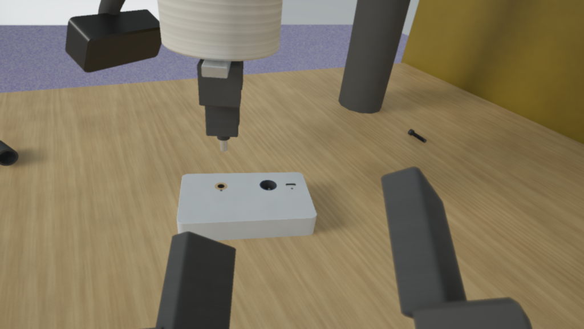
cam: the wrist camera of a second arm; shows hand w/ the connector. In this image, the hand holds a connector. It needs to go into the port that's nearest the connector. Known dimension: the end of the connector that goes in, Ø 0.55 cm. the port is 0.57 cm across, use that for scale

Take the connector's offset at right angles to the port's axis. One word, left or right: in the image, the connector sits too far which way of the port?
right

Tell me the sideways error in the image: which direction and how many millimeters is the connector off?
Right, 2.2 mm
